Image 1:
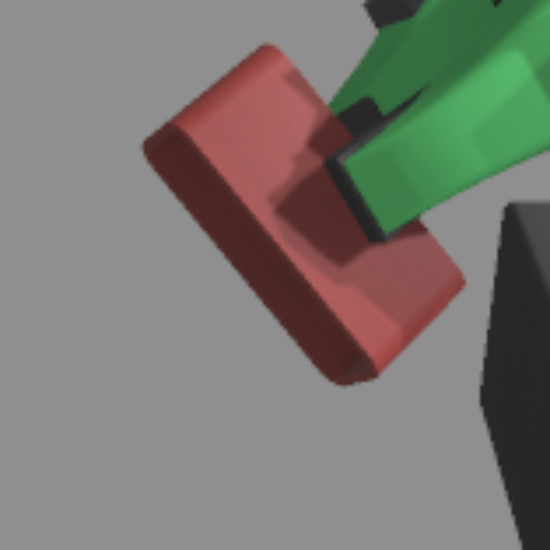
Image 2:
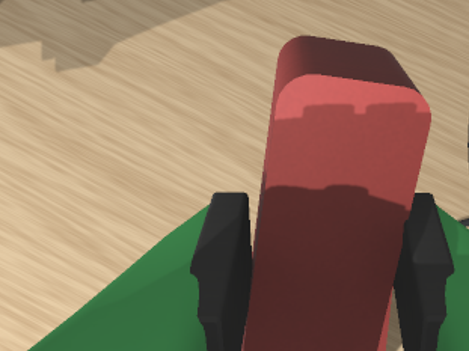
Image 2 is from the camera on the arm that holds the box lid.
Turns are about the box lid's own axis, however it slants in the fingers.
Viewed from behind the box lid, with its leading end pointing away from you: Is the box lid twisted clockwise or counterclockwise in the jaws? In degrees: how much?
clockwise, 9°
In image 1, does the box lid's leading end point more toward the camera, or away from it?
toward
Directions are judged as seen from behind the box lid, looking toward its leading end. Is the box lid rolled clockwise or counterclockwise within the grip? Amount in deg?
clockwise, 9°
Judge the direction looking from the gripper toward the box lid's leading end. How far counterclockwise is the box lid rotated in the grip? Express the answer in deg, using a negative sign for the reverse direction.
-9
